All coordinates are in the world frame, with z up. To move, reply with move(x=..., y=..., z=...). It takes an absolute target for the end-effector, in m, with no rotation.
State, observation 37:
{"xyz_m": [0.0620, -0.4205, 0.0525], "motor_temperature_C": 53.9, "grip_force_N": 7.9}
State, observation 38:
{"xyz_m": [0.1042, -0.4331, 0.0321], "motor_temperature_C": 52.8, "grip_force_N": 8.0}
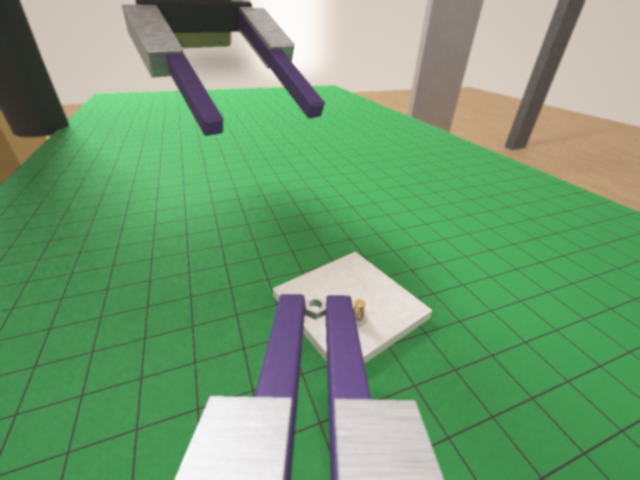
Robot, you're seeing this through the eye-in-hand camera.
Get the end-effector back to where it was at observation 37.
move(x=0.0620, y=-0.4205, z=0.0525)

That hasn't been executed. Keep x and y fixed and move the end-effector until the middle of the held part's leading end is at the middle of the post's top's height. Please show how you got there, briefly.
Now at [0.1042, -0.4331, 0.0321]
Move by [0.0000, 0.0000, -0.0092]
x: 0.1042 + 0.0000 = 0.1042
y: -0.4331 + 0.0000 = -0.4331
z: 0.0321 - 0.0092 = 0.0229
Final answer: move(x=0.1042, y=-0.4331, z=0.0229)
